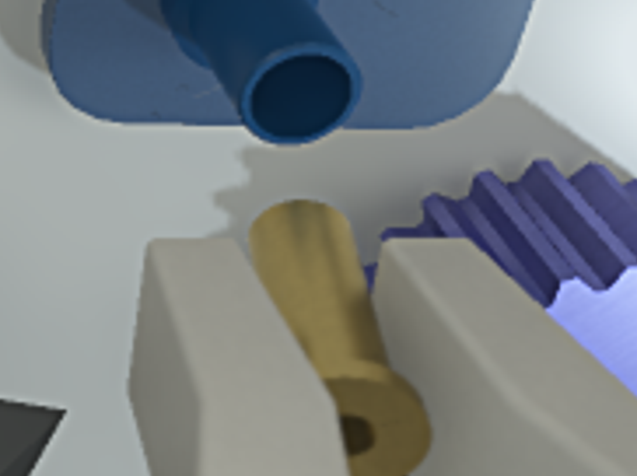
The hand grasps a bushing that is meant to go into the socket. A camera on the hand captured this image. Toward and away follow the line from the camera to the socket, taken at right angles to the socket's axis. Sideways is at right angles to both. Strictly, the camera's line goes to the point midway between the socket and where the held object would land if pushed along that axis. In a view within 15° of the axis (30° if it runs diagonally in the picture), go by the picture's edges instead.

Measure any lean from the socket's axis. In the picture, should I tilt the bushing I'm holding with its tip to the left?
Yes
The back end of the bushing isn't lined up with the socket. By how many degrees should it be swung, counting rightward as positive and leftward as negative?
+10°
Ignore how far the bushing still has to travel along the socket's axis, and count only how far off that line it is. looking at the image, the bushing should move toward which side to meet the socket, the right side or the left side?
the right side
